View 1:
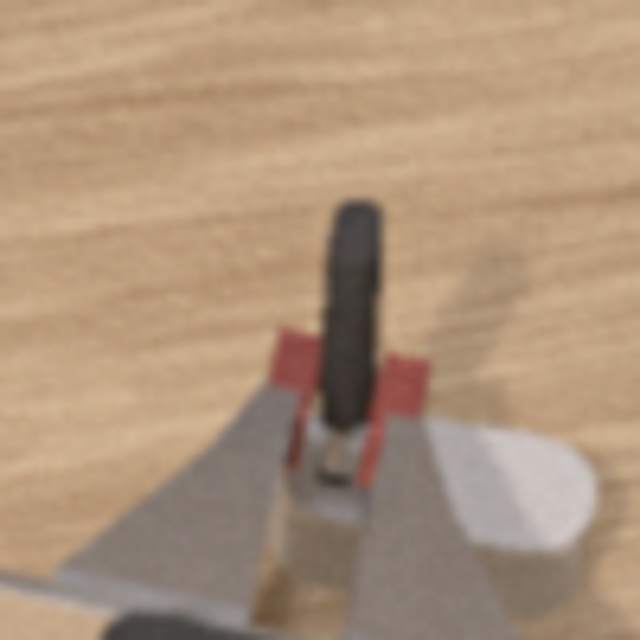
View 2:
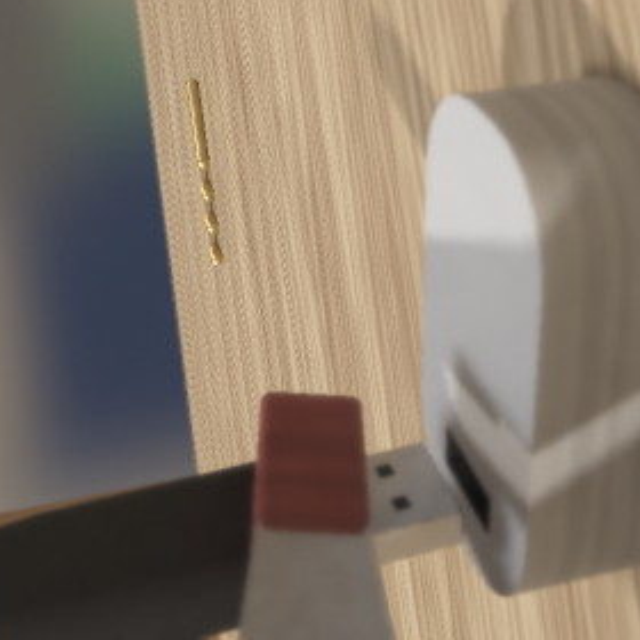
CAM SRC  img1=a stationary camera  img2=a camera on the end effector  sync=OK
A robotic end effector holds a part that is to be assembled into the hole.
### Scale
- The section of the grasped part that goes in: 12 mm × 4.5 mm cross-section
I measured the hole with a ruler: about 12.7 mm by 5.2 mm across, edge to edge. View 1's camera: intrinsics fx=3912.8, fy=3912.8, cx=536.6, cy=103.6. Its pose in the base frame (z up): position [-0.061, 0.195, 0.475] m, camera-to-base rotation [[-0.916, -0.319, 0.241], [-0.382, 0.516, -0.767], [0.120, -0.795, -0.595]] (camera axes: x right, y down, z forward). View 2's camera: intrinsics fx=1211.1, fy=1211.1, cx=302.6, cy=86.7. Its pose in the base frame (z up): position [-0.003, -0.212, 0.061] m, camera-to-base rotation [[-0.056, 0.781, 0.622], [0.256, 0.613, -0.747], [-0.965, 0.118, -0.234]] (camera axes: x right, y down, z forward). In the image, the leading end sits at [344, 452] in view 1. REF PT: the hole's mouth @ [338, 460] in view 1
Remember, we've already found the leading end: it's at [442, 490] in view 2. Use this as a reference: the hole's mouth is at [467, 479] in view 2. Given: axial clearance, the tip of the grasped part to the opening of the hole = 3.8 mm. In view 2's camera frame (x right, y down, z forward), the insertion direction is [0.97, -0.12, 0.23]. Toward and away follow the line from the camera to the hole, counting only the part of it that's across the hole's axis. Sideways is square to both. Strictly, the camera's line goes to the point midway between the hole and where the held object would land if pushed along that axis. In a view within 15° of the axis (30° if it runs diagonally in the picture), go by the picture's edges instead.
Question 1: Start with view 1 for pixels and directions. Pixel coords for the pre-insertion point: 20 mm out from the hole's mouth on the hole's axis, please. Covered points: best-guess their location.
[348, 373]

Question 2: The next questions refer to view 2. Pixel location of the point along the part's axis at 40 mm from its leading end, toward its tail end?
[78, 584]

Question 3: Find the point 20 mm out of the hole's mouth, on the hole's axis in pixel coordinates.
[295, 515]

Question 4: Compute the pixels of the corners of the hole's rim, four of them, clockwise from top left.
[447, 426], [490, 498], [488, 536], [446, 461]

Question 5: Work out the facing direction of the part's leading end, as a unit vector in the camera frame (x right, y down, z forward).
[0.96, -0.17, 0.22]

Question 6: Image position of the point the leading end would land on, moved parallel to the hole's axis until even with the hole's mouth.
[474, 483]

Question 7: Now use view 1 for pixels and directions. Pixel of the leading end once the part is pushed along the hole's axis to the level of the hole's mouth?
[342, 469]

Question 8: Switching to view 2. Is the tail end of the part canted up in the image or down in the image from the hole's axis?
Down

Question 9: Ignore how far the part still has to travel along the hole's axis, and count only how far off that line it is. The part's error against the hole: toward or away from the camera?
Toward

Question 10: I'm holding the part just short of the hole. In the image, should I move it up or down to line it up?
up

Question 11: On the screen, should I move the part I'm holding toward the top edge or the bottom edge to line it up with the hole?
top

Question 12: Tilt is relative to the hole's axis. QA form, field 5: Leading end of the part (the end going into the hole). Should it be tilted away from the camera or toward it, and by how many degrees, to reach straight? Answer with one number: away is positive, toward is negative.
1.8°

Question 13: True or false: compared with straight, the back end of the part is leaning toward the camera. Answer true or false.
false

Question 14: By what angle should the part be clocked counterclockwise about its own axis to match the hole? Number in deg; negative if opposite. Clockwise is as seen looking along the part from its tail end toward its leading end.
-0.1
